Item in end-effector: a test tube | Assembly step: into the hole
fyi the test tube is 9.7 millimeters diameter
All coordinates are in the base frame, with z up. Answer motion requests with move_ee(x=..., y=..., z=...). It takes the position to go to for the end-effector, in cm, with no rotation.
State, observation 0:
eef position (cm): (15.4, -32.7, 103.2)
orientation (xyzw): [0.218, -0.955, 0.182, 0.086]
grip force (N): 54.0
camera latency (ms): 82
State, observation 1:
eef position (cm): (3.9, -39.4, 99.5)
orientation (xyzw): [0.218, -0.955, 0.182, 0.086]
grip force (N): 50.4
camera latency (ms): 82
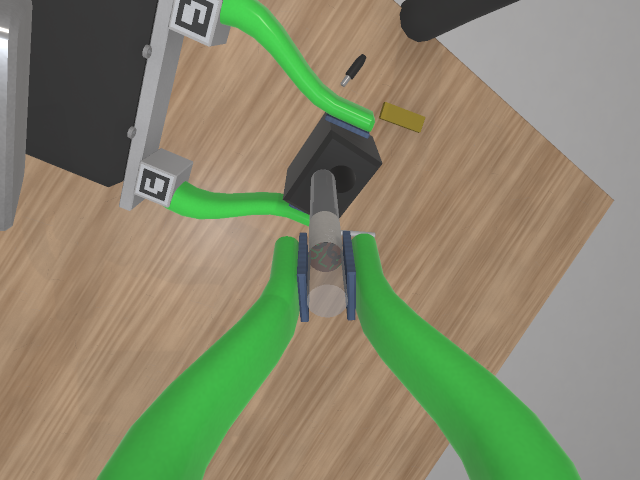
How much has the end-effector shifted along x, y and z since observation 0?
(-11.5, -6.7, -3.7)

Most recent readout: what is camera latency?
82 ms

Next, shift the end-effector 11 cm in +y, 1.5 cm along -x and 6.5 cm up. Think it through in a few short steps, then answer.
Now at (3.9, -39.4, 99.5)
Move by (-1.5, 11.0, 6.5)
x: 3.9 - 1.5 = 2.4
y: -39.4 + 11.0 = -28.4
z: 99.5 + 6.5 = 106.0
So: move_ee(x=2.4, y=-28.4, z=106.0)
